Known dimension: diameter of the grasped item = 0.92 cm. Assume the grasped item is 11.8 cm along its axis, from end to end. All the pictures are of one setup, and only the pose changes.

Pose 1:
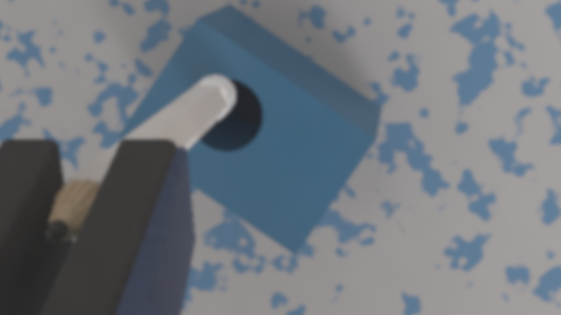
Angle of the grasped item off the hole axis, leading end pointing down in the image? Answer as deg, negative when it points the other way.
0
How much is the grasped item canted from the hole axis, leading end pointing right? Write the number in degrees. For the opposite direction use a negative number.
0
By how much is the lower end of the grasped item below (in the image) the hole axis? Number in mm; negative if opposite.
-5.1
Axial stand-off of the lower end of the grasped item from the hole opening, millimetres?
Hard to tell from nearly end-on: about 0 to 15 mm. A side view would settle it.

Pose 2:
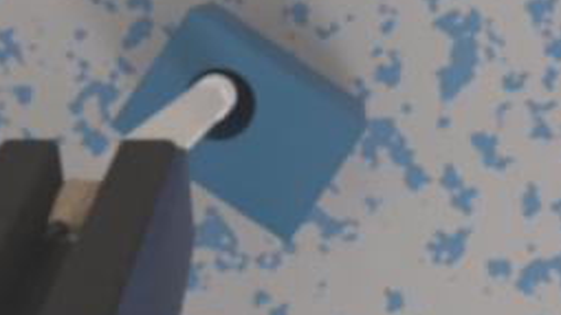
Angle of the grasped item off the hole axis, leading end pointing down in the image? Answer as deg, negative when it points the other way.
-2
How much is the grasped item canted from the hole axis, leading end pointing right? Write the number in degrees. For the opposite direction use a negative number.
+4
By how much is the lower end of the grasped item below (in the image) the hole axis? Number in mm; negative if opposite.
-2.6
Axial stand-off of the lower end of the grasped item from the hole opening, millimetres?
Hard to tell from nearly end-on: about 0 to 17 mm. A side view would settle it.

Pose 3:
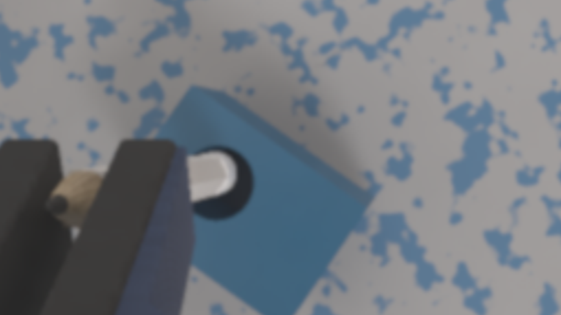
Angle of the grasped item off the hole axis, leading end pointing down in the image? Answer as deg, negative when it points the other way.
0
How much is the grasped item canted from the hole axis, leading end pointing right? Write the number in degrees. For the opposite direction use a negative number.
0
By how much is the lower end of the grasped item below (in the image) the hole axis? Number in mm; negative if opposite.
-2.3
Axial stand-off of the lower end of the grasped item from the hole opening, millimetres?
Hard to tell from nearly end-on: about 0 to 14 mm. A side view would settle it.

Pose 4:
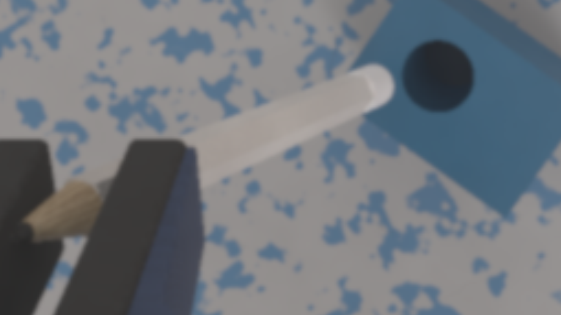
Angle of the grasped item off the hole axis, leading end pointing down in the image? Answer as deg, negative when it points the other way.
-1
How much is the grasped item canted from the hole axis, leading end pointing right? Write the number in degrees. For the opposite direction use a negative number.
+13
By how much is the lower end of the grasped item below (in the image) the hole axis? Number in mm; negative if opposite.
+0.3
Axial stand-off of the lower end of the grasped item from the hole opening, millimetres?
Hard to tell from nearly end-on: about 0 to 25 mm. A side view would settle it.

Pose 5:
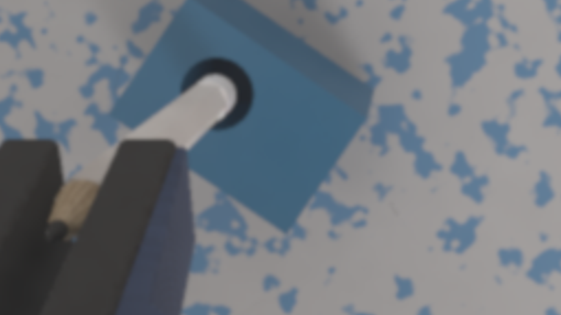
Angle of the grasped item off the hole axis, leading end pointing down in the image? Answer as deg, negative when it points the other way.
0
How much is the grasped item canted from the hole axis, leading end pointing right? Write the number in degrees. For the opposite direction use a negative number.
0
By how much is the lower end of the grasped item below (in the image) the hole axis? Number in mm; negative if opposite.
0.0
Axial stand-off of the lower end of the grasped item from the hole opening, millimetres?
Hard to tell from nearly end-on: about 0 to 15 mm. A side view would settle it.

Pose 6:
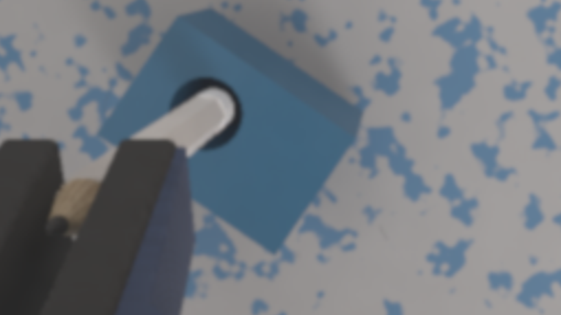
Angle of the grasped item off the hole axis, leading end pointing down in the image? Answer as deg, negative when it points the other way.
0
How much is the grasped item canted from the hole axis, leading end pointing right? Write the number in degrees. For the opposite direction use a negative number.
0
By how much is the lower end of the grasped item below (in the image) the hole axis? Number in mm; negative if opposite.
-1.3
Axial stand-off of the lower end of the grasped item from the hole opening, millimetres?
Hard to tell from nearly end-on: about 0 to 15 mm. A side view would settle it.

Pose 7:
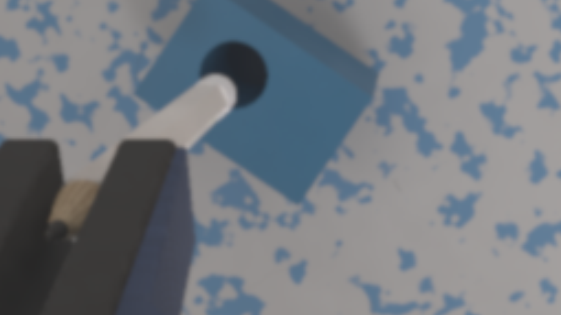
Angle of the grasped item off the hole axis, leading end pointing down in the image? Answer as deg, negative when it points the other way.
0
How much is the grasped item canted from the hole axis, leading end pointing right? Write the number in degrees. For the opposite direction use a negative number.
0
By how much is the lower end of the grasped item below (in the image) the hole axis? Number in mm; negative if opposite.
+1.6
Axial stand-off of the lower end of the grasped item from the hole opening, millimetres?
Hard to tell from nearly end-on: about 7 to 36 mm. A side view would settle it.

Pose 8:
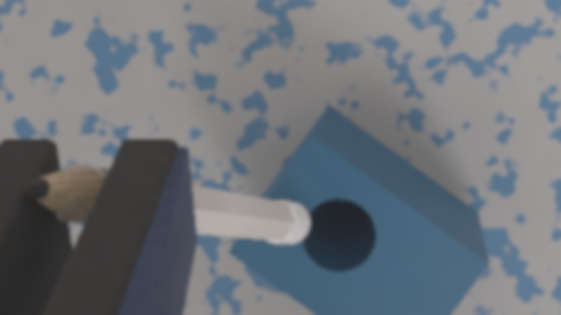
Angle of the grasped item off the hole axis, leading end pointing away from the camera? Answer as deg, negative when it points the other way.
+14
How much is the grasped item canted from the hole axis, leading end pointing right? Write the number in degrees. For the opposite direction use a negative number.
+15
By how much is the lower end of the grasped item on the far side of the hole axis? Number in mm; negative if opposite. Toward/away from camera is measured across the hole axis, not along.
-0.1
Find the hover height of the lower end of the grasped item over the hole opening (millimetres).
2.8
